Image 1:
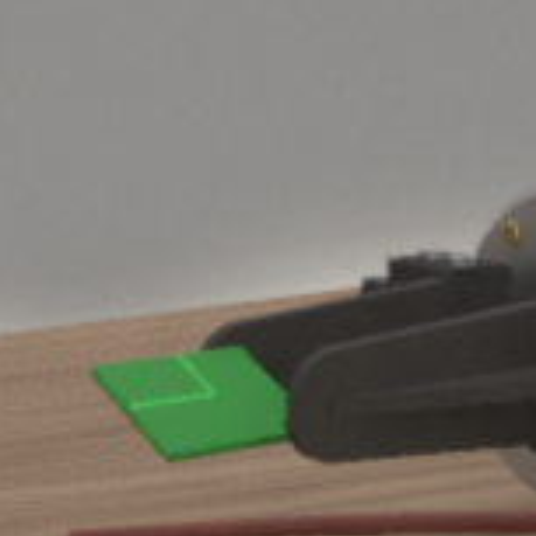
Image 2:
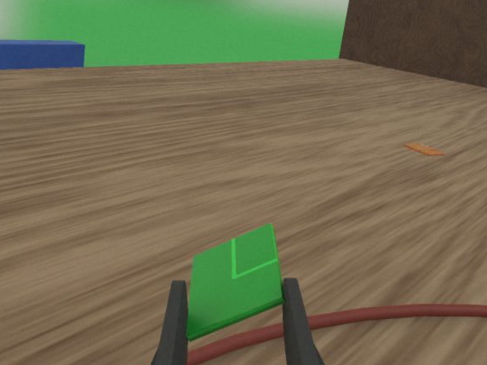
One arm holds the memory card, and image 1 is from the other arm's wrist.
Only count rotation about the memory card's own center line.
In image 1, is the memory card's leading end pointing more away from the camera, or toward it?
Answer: Toward
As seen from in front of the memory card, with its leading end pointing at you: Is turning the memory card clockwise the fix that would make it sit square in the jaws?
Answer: No
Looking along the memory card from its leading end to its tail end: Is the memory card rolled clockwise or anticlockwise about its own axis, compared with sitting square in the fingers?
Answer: Clockwise
